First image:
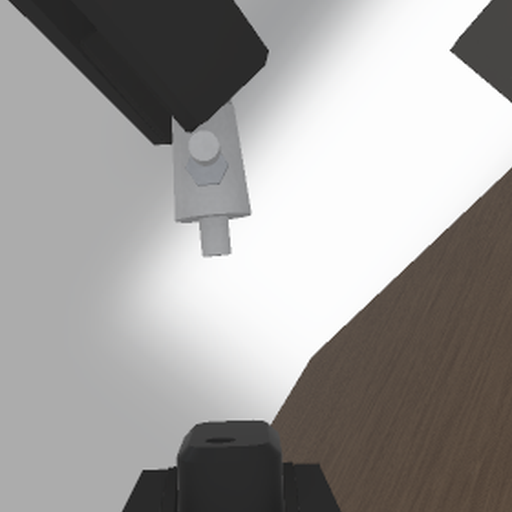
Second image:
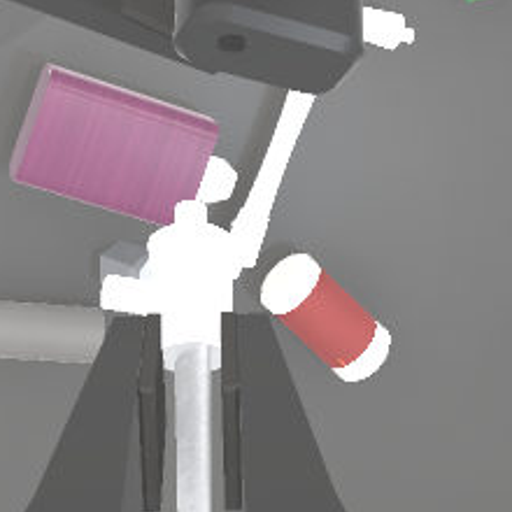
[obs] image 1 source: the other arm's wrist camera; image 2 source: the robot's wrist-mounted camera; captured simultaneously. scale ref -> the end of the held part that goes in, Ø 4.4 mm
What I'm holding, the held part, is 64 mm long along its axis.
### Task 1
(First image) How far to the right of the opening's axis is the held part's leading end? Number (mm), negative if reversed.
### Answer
0.6
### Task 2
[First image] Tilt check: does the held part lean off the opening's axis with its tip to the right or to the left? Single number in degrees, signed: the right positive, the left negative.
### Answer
3.2
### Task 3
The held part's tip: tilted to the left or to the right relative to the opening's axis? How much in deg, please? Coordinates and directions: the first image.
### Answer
Right, 3.2°
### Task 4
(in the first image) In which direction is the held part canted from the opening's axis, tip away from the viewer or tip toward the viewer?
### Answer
Toward
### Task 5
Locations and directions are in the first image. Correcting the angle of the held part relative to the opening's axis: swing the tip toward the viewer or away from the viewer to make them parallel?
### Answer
Away
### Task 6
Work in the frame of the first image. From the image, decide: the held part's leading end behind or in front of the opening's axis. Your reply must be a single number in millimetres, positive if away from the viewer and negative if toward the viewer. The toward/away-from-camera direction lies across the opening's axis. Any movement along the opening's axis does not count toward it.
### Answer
-5.0
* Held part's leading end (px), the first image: (216, 255)
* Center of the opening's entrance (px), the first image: (220, 440)
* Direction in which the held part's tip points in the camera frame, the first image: [0.09, 1.00, 0.01]
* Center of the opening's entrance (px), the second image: (231, 43)
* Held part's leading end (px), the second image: (190, 208)
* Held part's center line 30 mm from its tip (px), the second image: (193, 419)
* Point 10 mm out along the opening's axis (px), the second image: (229, 99)
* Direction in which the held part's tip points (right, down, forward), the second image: [-0.01, -0.80, 0.60]
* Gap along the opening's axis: 28.8 mm
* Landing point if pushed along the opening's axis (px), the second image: (199, 38)
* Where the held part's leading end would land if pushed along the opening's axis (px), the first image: (224, 445)
